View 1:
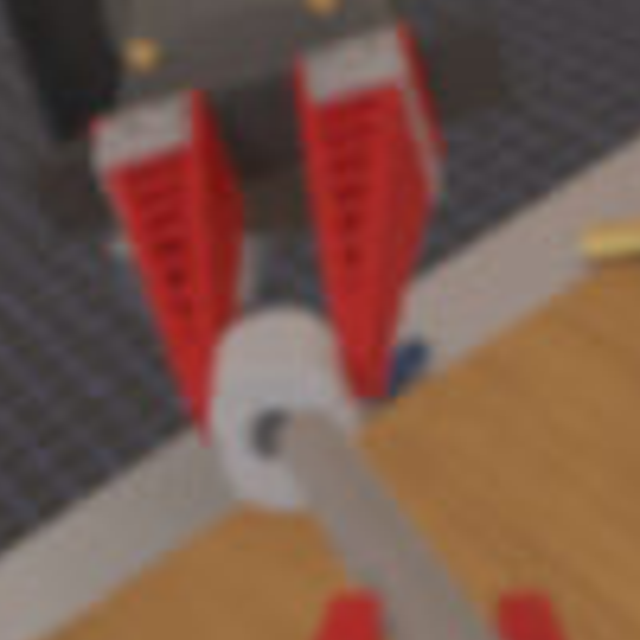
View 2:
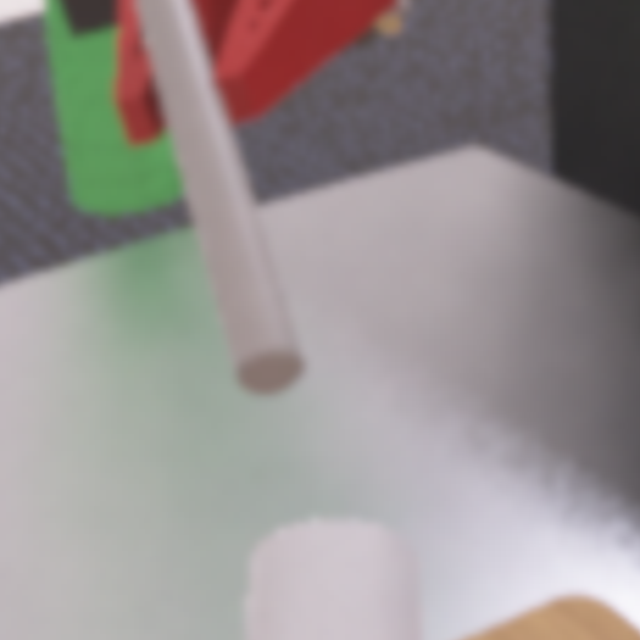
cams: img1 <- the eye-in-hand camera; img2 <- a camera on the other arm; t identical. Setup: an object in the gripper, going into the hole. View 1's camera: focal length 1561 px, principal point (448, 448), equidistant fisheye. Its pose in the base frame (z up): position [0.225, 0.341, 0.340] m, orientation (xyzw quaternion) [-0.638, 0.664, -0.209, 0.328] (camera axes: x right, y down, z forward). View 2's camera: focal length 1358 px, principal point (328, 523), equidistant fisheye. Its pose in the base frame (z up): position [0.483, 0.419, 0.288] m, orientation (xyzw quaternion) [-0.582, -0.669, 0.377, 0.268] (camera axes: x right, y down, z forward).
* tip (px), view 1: (309, 439)
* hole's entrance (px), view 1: (276, 435)
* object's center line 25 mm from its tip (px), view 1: (357, 513)
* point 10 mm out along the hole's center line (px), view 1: (274, 472)
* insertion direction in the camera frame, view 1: [-0.08, -0.48, 0.88]
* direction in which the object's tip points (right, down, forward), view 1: [-0.28, -0.31, 0.91]
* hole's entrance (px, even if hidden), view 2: (341, 576)
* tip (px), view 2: (272, 373)
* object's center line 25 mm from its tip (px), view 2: (228, 224)
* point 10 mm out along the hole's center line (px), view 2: (340, 505)
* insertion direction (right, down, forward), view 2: [0.00, 0.77, -0.64]
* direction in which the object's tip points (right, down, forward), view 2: [0.24, 0.81, -0.54]
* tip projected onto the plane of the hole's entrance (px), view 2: (266, 523)
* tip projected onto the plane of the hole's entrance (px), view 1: (309, 360)

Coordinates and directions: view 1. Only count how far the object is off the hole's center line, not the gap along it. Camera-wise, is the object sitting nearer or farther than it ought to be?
nearer

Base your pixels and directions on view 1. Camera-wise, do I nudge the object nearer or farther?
farther

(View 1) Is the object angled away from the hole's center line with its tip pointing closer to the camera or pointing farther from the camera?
farther

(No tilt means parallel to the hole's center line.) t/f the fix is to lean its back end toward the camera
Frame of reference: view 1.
false

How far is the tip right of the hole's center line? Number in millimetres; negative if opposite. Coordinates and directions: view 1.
4.1

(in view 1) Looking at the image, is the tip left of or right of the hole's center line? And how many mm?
4.1 mm right
